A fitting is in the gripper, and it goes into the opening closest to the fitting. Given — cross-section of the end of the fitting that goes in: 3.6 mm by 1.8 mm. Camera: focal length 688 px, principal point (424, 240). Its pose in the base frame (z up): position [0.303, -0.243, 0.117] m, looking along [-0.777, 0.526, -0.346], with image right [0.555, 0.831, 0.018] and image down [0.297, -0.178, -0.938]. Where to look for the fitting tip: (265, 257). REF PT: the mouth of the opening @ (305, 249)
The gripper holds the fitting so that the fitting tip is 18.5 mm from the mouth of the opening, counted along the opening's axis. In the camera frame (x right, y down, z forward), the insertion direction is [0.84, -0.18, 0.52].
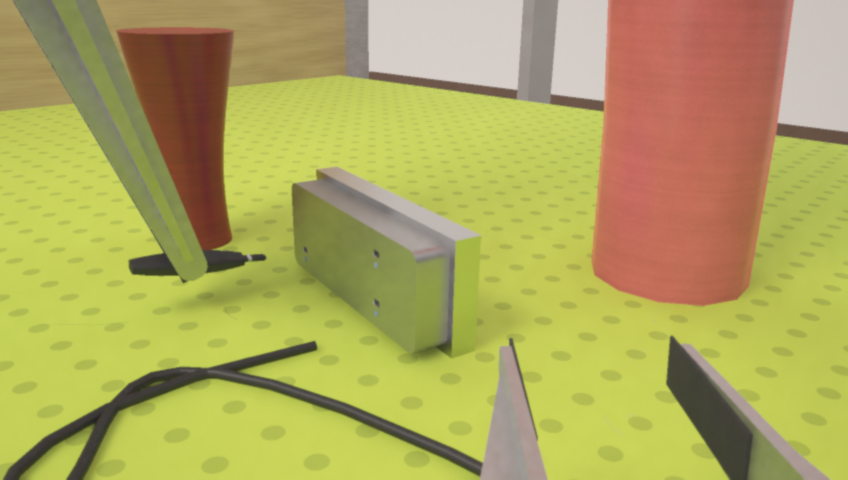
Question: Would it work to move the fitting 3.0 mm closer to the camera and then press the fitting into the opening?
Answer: Not yet. That move goes the wrong way. Swing the fitting's rear end 6.4° down in the image and 5.4° farther from the camera, pivoting on its tip. Roll it 12.8° counterclockwise, as seen from its rear end. Move the fitting 3.0 mm farther from the camera. Then push it straight in.
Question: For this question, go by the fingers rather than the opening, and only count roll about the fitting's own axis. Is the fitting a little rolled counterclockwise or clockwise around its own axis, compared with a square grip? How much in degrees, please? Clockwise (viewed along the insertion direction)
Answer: Hard to tell from this view: somewhere between 28.0° clockwise and 25.0° counterclockwise. I'd look again from closer, or from another side.
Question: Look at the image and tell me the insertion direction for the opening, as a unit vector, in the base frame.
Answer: [0.01, 1.00, 0.00]
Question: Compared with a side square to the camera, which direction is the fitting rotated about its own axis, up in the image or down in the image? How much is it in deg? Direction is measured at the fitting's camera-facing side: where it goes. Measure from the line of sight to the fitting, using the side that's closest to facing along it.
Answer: Can't tell exactly from this view: somewhere between 5.0° up and 48.0° down. A closer look or another angle would help.
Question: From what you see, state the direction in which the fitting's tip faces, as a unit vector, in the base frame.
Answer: [-0.03, 0.99, -0.14]
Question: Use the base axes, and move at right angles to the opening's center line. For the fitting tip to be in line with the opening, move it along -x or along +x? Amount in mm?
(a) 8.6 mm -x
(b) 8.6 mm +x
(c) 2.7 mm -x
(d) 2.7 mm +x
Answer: c
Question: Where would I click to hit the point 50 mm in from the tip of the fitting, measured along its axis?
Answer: (135, 266)
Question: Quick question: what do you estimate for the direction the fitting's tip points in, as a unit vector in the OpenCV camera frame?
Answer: [0.80, -0.06, 0.60]
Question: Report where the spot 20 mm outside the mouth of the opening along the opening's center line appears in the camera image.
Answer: (259, 258)
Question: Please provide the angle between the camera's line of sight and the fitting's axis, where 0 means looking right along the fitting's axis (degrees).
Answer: 66.5°
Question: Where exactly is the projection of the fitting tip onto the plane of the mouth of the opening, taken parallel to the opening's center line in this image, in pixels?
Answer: (307, 248)
